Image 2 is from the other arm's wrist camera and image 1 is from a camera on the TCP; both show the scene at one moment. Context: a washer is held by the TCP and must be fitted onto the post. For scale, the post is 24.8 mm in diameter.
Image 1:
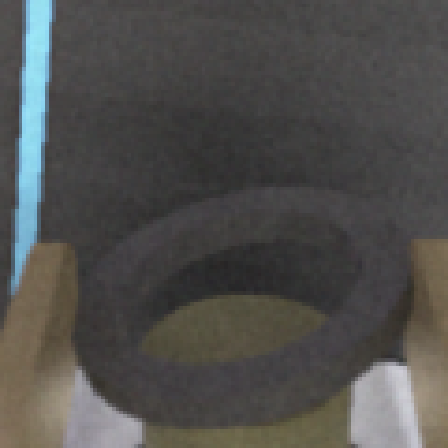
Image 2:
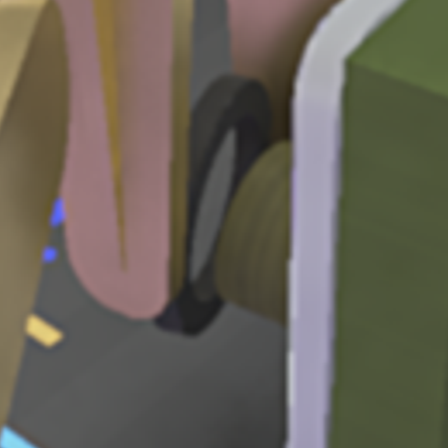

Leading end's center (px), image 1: [246, 312]
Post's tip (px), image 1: [246, 355]
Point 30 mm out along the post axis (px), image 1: [244, 122]
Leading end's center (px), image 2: [227, 207]
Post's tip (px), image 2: [262, 221]
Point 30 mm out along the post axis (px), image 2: [95, 152]
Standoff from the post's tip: 6 mm
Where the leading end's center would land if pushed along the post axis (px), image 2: [263, 221]
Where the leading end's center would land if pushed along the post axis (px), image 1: [246, 355]

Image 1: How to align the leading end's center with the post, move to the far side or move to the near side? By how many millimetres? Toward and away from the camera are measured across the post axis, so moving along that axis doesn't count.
0 mm

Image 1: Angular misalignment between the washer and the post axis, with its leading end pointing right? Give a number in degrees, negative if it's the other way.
13

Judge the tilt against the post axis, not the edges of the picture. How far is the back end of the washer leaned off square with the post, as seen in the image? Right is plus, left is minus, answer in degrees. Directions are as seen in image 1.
-13°
